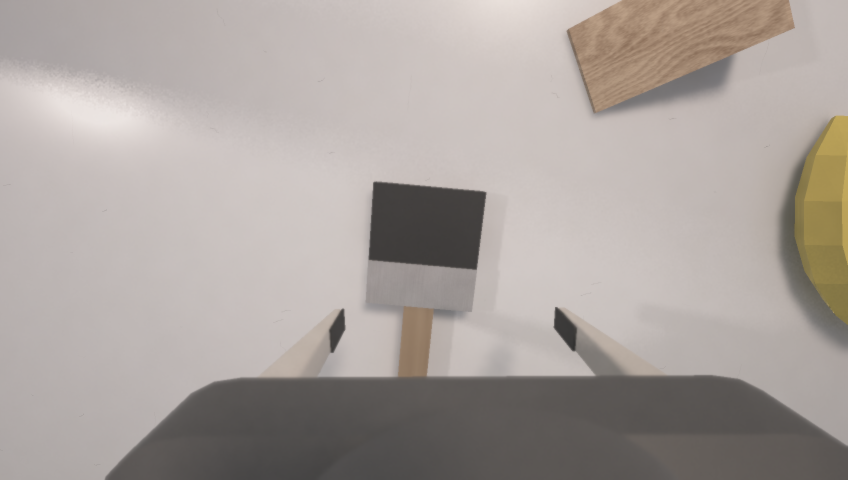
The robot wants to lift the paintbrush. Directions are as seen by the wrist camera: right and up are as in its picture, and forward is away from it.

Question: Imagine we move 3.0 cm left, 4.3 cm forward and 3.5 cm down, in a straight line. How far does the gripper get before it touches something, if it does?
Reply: All the way
